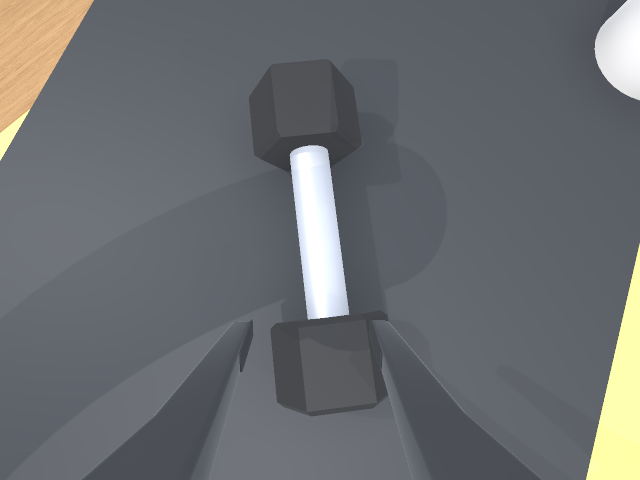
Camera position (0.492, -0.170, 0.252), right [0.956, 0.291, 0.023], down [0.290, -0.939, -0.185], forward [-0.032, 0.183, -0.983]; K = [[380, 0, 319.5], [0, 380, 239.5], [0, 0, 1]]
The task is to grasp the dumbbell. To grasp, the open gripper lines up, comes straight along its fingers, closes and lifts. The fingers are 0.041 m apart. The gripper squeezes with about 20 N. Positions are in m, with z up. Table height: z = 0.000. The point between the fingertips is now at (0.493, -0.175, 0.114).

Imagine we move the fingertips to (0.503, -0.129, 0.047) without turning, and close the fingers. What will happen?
The fingers miss it, and close on air.
